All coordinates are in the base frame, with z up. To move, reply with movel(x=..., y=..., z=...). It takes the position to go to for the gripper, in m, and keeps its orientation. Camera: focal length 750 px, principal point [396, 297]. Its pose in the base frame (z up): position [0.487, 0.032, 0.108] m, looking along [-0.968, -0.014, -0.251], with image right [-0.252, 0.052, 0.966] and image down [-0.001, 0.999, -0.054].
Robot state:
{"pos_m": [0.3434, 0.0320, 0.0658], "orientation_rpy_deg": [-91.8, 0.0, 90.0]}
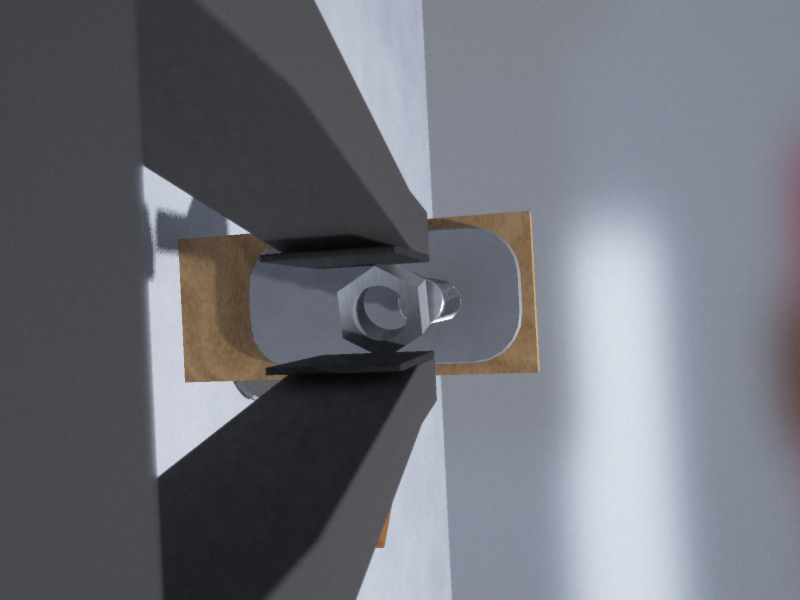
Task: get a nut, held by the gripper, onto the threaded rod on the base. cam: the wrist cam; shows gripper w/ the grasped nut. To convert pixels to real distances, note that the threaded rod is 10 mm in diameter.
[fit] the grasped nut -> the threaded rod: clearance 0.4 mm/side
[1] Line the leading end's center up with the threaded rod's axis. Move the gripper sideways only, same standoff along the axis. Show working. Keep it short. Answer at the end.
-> Now at [0.3434, 0.0320, 0.0658]
Move by [0.0000, -0.0001, 0.0058]
x: 0.3434 + 0.0000 = 0.3434
y: 0.0320 - 0.0001 = 0.0319
z: 0.0658 + 0.0058 = 0.0716
So: movel(x=0.3434, y=0.0319, z=0.0716)
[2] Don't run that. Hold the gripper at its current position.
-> movel(x=0.3434, y=0.0320, z=0.0658)
